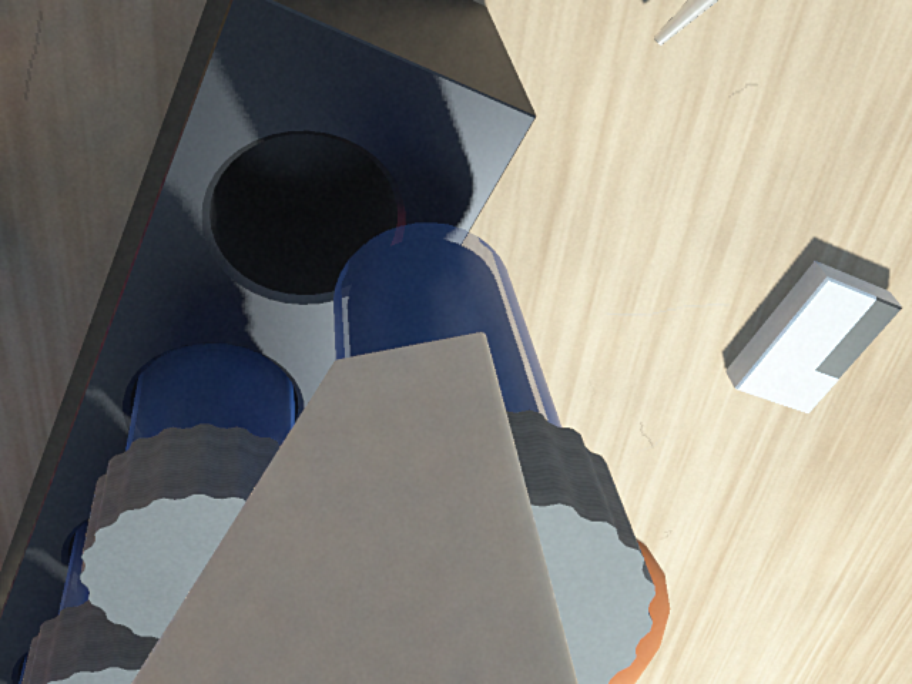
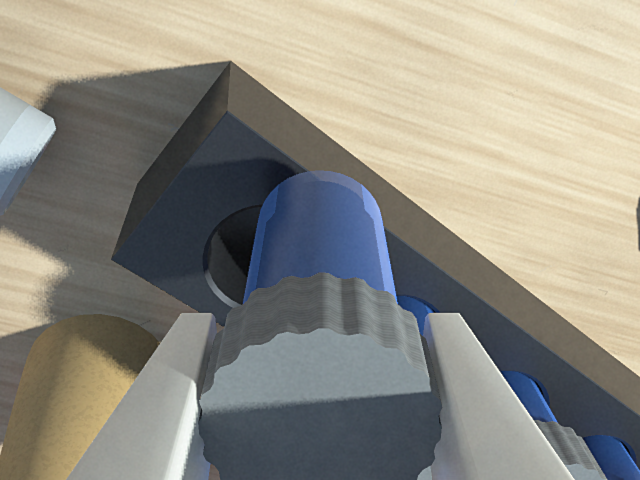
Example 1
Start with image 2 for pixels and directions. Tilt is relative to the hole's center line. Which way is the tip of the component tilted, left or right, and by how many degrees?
Right, 5 degrees
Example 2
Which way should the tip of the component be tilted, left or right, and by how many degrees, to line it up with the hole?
Left, 5 degrees
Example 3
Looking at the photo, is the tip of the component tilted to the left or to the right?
To the right.
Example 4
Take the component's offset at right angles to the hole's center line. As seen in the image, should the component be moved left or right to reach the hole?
Left
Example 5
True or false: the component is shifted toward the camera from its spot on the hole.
True
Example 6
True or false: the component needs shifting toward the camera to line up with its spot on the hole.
False
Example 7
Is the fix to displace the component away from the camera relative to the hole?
Yes
